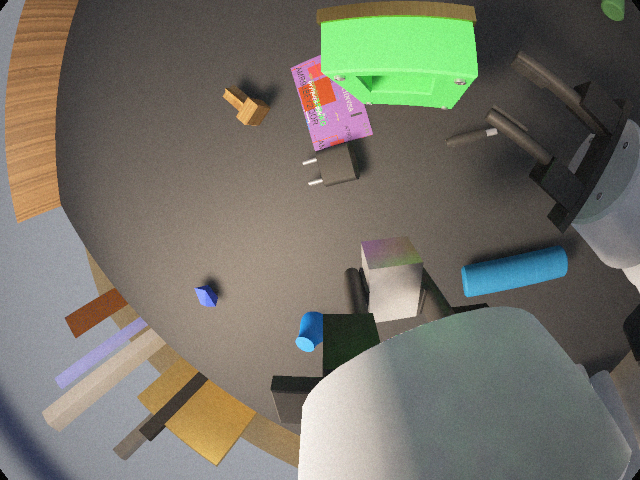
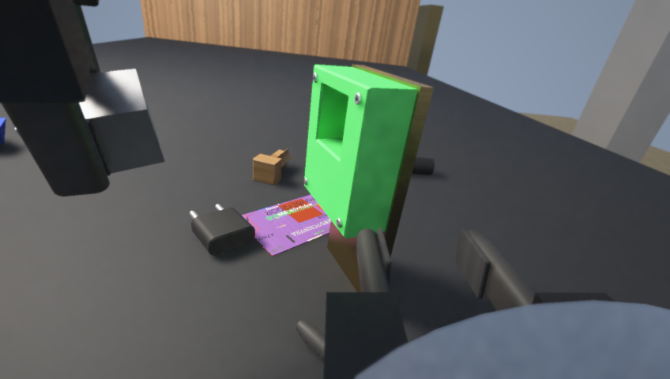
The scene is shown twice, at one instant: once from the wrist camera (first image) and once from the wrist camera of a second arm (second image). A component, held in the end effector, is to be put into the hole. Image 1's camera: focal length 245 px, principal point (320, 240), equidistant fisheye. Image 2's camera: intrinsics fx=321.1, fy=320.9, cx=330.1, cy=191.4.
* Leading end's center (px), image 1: (390, 251)
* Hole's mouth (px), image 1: (398, 85)
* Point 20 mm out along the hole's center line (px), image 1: (398, 130)
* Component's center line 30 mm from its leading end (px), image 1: (388, 299)
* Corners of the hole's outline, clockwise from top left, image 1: (358, 76), (432, 78), (429, 94), (372, 92)
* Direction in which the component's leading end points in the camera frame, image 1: [-0.14, -0.87, -0.47]
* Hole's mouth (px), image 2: (330, 120)
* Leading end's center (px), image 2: (150, 116)
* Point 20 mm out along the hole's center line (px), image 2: (289, 121)
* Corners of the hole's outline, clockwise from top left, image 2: (321, 84), (347, 97), (339, 159), (316, 139)
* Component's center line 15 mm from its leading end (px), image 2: (103, 124)
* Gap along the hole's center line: 73.6 mm
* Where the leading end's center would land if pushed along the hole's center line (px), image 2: (331, 116)
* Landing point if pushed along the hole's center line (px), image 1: (399, 84)

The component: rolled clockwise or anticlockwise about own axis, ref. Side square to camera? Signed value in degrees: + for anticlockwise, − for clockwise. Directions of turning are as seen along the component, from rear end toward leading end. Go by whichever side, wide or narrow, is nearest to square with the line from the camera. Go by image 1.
-14

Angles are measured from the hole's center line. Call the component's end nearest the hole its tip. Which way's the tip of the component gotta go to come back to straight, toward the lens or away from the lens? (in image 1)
Away

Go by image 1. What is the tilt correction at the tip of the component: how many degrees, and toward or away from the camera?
9° away from the camera

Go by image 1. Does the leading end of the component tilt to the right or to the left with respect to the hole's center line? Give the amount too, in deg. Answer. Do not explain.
Left, 5°

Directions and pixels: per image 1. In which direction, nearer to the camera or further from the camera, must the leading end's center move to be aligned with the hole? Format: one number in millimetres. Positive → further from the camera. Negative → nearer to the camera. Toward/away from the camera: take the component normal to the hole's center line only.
2.3

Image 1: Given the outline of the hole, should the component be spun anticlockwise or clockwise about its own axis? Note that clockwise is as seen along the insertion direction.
Anticlockwise

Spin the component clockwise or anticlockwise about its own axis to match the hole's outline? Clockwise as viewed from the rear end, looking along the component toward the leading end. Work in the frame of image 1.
Anticlockwise

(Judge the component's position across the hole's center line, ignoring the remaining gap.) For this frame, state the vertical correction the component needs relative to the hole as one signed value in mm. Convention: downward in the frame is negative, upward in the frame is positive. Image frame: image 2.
-2.0 mm
